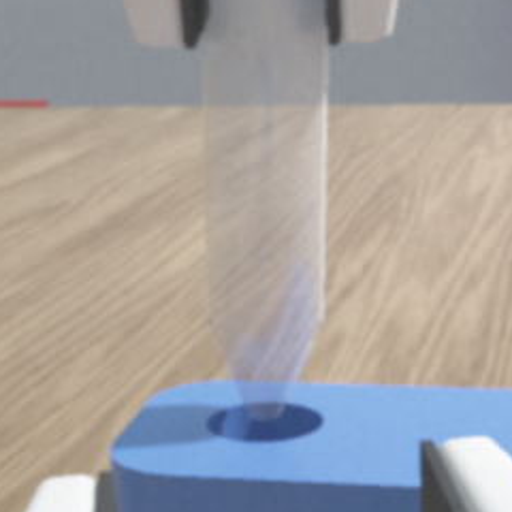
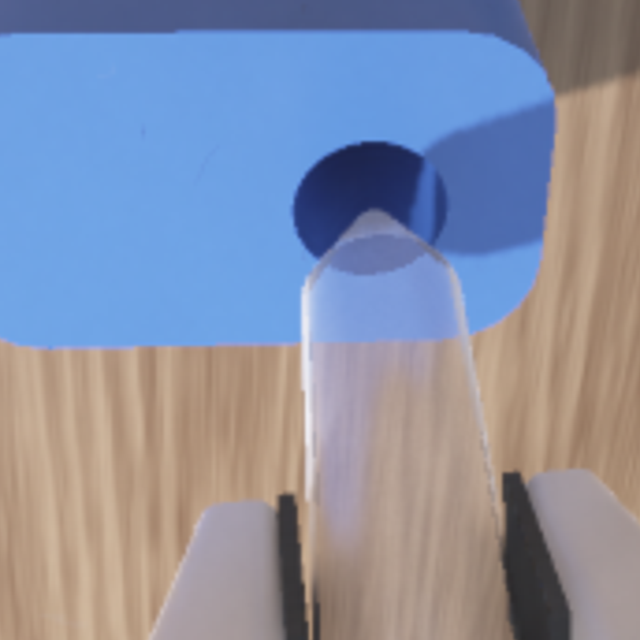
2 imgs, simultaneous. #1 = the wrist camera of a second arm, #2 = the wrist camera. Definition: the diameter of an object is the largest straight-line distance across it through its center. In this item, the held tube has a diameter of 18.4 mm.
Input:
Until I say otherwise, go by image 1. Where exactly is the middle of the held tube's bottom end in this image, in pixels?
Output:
[264, 415]
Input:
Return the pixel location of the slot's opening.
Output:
[264, 421]
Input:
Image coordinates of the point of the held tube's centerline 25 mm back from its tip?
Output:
[264, 264]
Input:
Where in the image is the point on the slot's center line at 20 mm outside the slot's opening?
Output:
[260, 300]
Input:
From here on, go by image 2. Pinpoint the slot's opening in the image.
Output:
[370, 210]
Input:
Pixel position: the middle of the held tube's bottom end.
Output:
[374, 226]
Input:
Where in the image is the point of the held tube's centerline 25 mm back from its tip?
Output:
[386, 346]
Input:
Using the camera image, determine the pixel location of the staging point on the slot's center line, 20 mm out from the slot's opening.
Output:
[386, 303]
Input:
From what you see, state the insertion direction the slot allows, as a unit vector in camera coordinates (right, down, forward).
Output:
[-0.10, -0.59, 0.80]
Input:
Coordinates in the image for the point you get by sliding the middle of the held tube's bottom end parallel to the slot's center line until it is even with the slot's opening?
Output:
[374, 225]
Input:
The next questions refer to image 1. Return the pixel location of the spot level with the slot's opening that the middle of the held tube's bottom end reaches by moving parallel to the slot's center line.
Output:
[264, 416]
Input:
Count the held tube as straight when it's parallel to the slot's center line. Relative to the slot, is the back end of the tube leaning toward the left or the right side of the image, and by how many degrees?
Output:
Toward the right side, 2 degrees
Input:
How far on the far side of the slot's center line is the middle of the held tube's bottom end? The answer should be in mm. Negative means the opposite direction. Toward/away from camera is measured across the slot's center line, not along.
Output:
2.3
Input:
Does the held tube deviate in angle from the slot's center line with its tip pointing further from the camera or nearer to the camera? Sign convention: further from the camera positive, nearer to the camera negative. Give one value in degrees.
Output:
1
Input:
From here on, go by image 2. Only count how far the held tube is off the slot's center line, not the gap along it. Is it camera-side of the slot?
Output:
No.
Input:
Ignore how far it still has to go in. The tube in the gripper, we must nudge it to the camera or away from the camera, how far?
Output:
To the camera, 2.3 mm.
